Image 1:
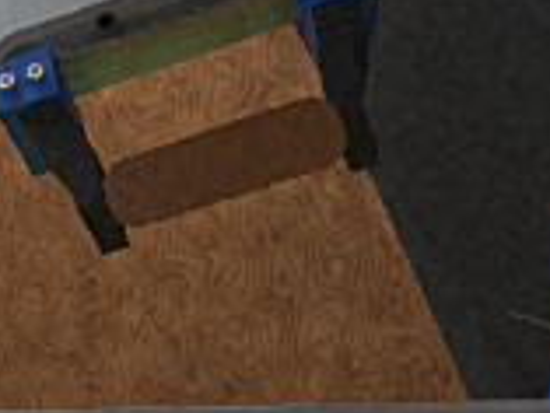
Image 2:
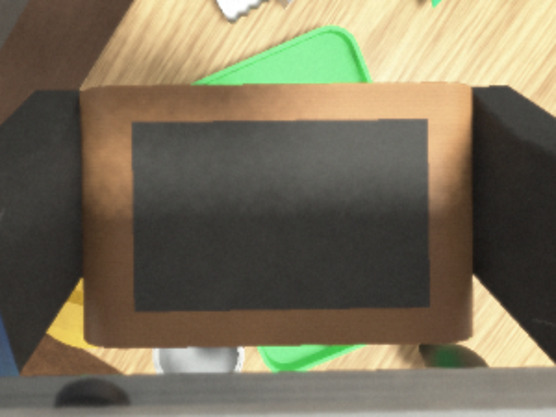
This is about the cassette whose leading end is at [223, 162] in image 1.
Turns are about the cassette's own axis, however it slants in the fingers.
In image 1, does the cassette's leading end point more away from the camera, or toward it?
toward
